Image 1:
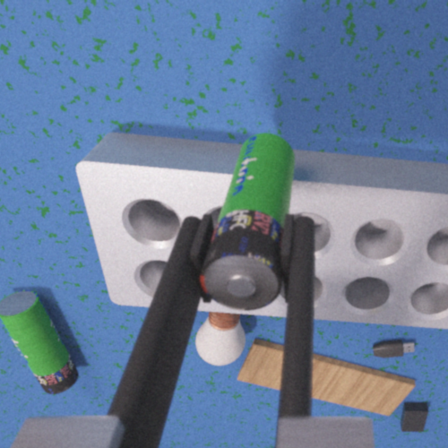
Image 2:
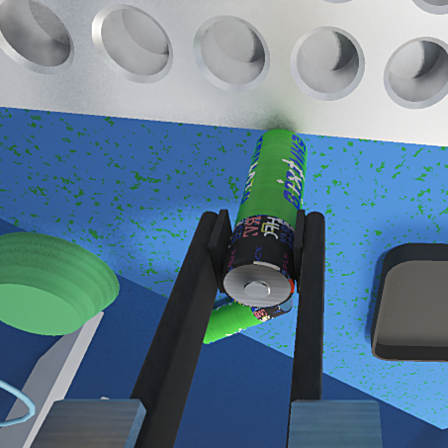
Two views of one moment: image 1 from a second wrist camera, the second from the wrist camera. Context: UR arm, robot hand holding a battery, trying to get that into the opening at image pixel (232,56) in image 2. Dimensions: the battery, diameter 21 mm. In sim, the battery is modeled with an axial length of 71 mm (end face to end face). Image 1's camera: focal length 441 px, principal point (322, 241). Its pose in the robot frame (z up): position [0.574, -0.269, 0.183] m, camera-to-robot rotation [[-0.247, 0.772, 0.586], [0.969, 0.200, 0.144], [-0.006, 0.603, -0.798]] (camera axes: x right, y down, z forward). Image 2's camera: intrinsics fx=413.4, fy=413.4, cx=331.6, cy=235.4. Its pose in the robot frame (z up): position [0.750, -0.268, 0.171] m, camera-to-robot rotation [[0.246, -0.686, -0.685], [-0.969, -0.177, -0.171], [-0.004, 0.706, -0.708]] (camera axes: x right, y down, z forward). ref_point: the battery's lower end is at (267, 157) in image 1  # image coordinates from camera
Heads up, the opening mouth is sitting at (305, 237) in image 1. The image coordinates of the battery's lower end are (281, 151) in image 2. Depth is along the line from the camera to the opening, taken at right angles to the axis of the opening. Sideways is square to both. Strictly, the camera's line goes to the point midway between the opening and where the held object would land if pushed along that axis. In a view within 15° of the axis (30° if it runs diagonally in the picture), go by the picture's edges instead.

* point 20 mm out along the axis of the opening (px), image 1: (303, 266)
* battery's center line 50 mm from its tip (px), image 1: (251, 237)
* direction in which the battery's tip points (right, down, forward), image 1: [0.00, -0.62, 0.79]
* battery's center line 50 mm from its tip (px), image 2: (266, 237)
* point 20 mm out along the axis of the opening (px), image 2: (220, 82)
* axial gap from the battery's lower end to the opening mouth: 0.3 mm
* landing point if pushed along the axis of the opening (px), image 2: (281, 151)
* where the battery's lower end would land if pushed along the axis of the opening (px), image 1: (267, 157)

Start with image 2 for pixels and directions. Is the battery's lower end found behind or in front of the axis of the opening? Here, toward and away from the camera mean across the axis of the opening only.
behind

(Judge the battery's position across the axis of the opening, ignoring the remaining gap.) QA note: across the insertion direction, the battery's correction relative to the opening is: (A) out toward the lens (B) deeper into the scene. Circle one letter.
A

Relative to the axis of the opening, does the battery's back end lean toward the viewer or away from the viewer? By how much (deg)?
toward, 1°

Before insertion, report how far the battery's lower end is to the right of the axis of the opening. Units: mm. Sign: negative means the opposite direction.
26.0

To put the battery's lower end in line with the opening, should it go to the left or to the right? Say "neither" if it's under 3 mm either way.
left
